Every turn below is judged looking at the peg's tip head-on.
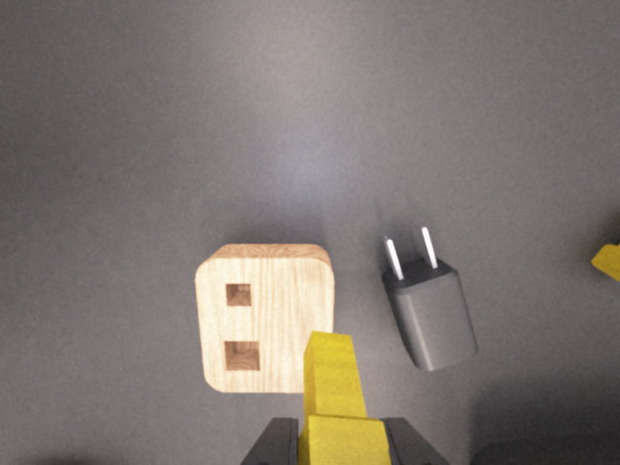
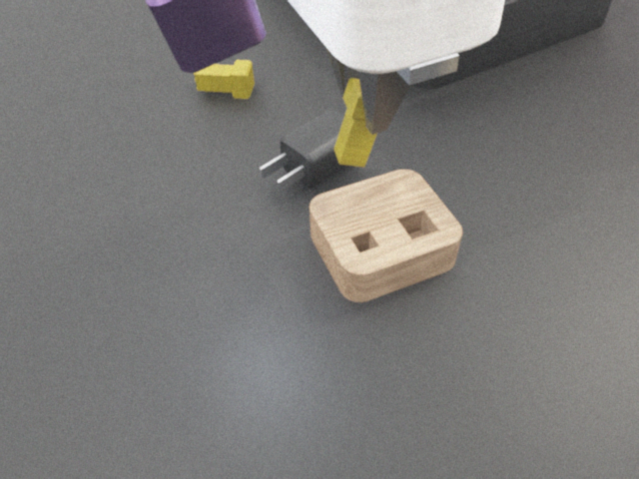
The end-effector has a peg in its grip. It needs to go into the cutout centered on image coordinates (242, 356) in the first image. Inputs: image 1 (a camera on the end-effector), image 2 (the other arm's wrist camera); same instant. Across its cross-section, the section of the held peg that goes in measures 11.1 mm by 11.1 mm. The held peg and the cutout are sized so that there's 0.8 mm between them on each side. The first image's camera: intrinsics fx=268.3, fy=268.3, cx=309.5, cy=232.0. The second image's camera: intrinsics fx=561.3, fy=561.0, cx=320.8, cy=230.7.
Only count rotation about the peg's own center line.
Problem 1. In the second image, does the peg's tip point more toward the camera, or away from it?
Away
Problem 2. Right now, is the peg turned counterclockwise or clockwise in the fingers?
Counterclockwise
